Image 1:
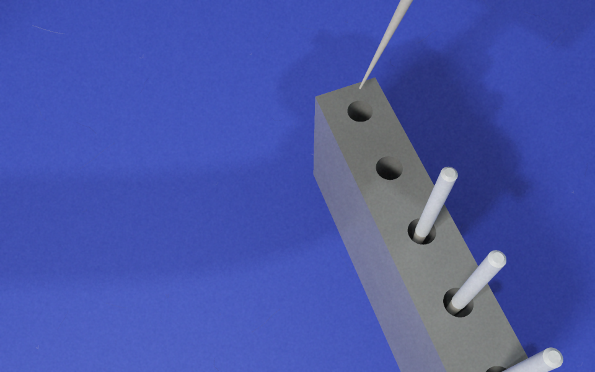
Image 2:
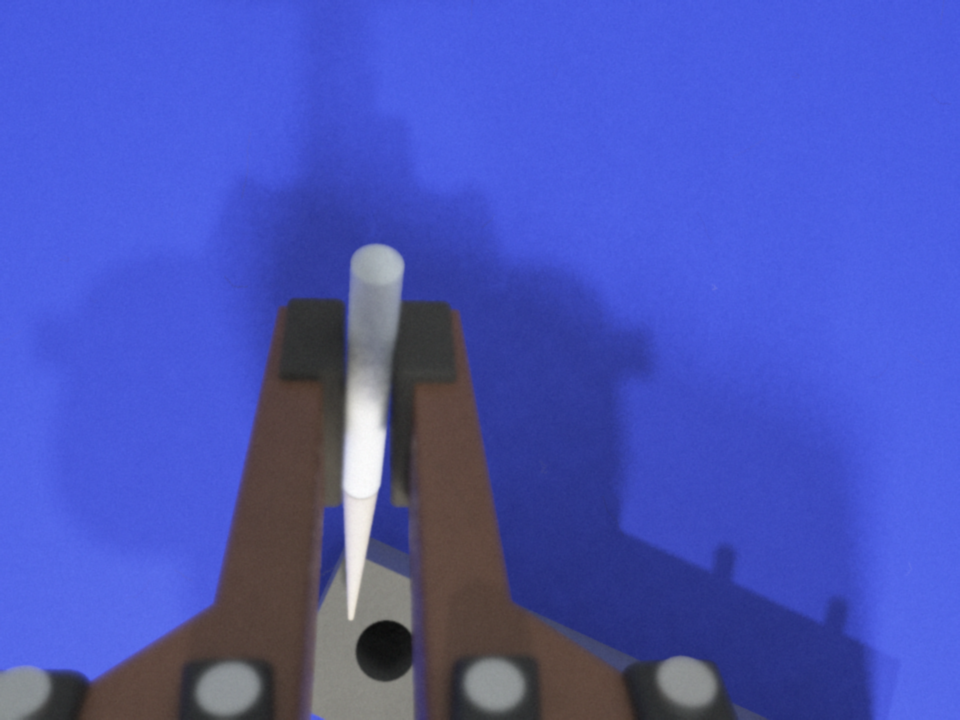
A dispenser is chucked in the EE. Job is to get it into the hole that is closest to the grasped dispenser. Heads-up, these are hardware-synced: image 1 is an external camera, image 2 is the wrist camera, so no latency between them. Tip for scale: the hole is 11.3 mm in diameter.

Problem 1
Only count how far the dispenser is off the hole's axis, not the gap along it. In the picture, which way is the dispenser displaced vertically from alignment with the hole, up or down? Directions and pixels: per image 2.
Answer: Up
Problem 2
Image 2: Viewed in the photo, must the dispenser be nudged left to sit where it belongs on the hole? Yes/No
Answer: No
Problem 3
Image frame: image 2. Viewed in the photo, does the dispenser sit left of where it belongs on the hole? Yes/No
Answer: Yes
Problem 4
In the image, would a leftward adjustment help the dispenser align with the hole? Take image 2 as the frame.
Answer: No
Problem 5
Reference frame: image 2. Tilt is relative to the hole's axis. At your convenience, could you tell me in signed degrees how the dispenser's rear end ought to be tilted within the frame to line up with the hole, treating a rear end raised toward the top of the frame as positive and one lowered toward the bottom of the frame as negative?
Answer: -28°
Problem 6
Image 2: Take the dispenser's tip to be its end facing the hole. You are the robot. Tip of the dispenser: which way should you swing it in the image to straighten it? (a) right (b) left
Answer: a
